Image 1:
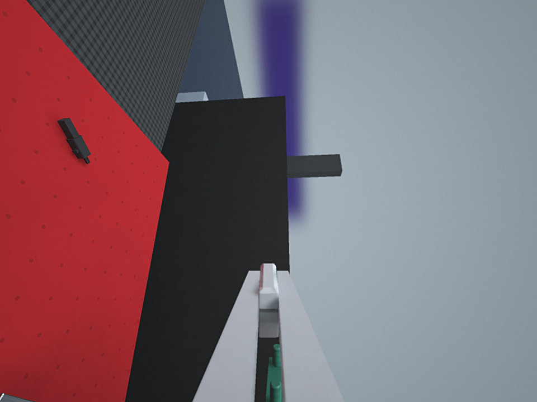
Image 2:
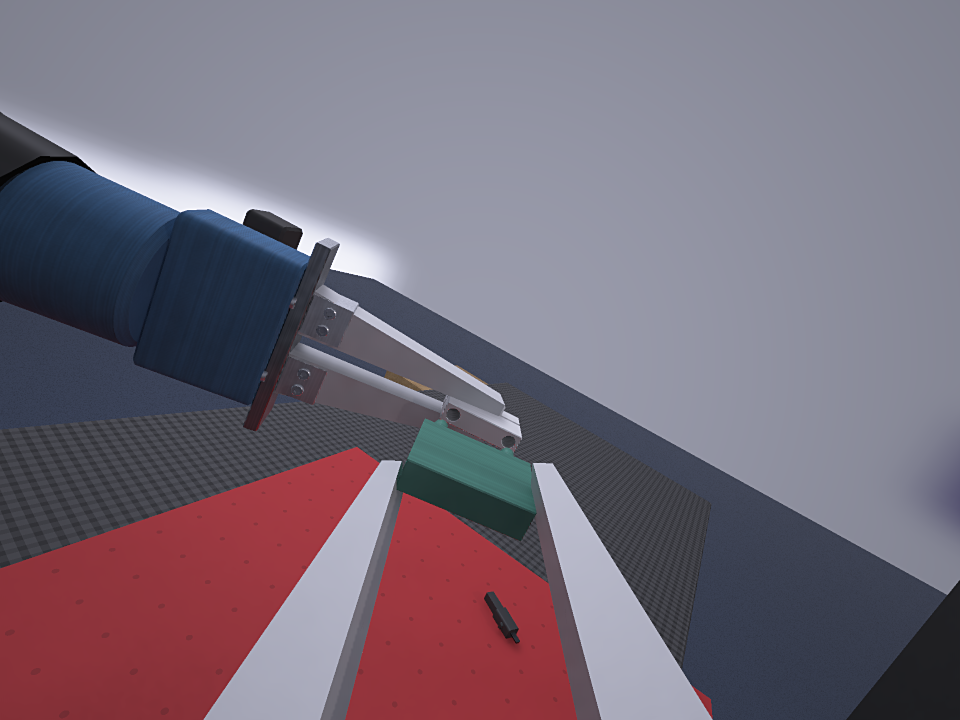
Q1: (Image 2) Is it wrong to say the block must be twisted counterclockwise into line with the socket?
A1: Yes
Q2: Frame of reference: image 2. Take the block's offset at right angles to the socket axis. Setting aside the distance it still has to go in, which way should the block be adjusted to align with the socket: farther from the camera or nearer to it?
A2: Farther
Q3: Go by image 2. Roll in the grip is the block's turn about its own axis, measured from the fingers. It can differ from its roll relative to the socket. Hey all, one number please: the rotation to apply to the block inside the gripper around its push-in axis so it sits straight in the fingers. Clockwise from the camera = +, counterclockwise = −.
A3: -22°
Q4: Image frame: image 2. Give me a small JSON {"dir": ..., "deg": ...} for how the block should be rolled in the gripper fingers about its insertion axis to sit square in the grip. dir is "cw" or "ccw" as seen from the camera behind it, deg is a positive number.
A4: {"dir": "ccw", "deg": 22}
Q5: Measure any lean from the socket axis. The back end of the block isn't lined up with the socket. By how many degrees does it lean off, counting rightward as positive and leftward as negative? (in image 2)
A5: -2°
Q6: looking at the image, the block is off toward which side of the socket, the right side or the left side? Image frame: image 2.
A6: the left side
